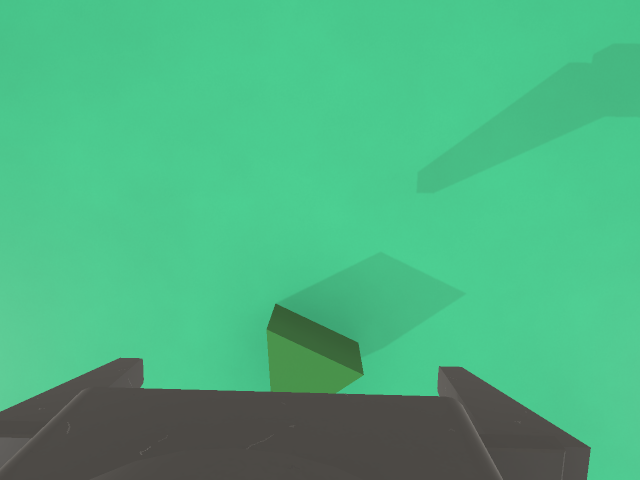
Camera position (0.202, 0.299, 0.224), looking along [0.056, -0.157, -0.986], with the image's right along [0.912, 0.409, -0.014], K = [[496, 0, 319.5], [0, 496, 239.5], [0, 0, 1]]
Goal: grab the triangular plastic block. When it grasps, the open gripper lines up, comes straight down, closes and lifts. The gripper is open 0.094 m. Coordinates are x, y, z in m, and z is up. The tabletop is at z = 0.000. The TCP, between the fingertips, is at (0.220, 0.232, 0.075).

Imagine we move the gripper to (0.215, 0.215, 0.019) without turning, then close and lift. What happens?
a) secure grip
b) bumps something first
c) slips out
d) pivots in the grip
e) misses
a

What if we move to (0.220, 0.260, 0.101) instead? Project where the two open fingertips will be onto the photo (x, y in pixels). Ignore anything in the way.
(145, 320) and (508, 329)

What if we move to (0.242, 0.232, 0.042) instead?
(227, 355) and (469, 362)

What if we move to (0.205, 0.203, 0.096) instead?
(33, 468) and (361, 477)

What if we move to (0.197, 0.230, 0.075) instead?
(74, 347) and (369, 355)
